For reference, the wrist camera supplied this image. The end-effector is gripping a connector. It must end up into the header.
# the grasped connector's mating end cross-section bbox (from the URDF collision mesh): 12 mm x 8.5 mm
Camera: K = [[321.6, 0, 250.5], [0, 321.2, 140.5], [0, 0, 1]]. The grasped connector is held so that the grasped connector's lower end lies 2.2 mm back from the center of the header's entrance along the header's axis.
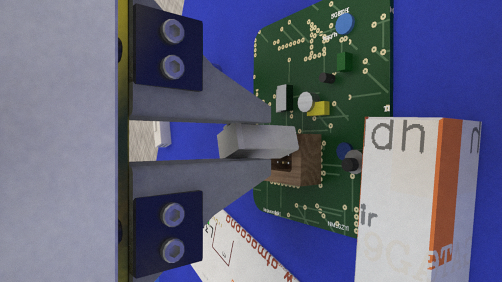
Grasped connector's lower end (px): x=287, y=142
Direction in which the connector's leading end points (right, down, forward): [0.86, 0.02, 0.51]
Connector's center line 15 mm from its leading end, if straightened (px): x=253, y=142
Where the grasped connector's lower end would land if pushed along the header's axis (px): x=291, y=142
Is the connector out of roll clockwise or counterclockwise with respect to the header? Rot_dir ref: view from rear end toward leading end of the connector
Counterclockwise
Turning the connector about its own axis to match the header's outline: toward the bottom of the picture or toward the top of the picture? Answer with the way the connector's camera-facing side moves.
Down
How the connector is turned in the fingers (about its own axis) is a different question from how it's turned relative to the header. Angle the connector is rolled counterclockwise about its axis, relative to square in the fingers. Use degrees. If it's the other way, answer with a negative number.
18
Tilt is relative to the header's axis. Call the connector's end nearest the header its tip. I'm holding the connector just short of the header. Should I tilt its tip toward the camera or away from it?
Away from the camera.
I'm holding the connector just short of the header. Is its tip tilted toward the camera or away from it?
Toward the camera.
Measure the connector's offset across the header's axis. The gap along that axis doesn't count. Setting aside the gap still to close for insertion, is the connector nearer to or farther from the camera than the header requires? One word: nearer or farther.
nearer
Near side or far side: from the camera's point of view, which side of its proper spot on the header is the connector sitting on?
Near side
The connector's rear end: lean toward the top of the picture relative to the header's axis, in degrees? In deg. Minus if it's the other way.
1
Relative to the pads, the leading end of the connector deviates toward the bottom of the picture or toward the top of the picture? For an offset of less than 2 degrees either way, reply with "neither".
neither
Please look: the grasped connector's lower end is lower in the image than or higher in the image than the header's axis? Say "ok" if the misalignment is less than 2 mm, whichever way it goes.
Higher
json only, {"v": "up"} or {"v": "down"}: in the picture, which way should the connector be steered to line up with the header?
{"v": "down"}
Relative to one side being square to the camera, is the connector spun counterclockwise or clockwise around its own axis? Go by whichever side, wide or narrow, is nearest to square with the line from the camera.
Counterclockwise
